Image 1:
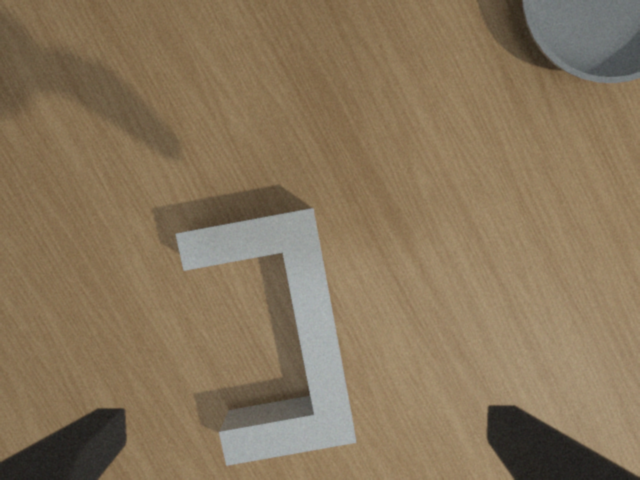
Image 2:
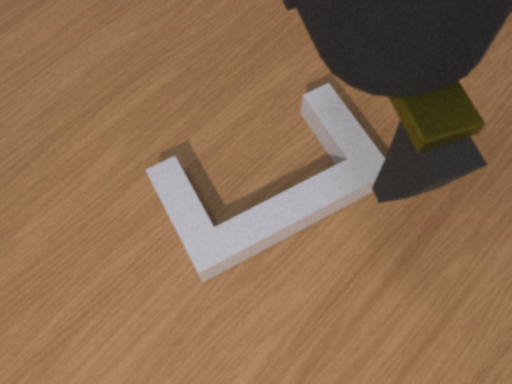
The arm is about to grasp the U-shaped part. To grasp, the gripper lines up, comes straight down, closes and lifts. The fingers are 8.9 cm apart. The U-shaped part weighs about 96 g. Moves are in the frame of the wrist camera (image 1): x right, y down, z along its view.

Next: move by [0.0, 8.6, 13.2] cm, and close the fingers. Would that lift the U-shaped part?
No.
